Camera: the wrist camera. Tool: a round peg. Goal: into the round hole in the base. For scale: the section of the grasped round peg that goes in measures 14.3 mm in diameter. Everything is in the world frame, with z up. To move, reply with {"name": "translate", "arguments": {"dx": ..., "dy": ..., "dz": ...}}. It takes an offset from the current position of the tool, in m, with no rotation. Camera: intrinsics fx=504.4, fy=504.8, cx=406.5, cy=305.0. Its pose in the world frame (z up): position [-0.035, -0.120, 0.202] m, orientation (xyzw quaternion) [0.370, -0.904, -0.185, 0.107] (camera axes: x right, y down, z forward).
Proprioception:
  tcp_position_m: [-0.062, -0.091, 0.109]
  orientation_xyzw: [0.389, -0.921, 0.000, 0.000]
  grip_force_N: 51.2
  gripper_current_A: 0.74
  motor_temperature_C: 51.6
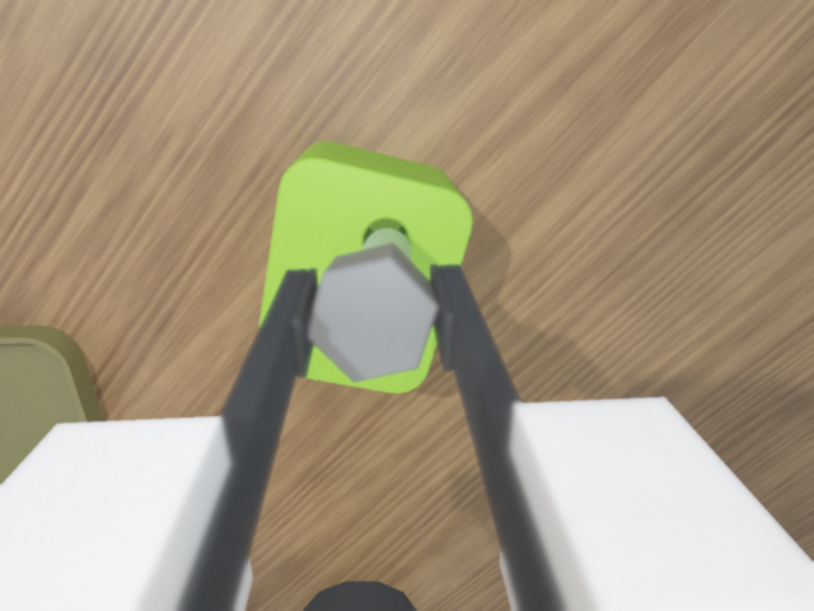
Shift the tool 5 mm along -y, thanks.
{"name": "translate", "arguments": {"dx": 0.000, "dy": -0.005, "dz": 0.000}}
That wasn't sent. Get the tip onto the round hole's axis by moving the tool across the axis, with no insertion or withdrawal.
{"name": "translate", "arguments": {"dx": 0.000, "dy": 0.000, "dz": 0.000}}
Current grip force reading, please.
51.2 N
